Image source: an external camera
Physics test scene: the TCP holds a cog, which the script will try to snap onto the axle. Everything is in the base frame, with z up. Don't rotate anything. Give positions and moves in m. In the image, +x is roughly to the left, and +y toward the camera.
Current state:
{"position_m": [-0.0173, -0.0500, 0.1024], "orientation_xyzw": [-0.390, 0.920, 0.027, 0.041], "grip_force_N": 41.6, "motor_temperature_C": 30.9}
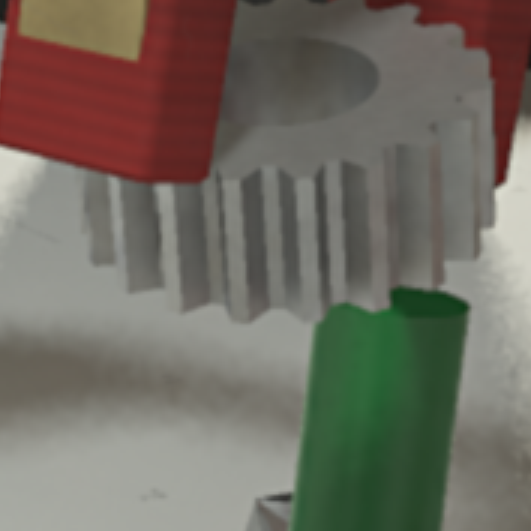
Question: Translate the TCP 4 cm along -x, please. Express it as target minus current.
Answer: [-0.0400, 0.0000, 0.0000]

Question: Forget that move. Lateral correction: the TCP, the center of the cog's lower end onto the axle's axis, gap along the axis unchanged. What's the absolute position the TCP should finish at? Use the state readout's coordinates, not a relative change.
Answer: [-0.0262, -0.0612, 0.1024]

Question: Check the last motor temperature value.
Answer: 30.9 C
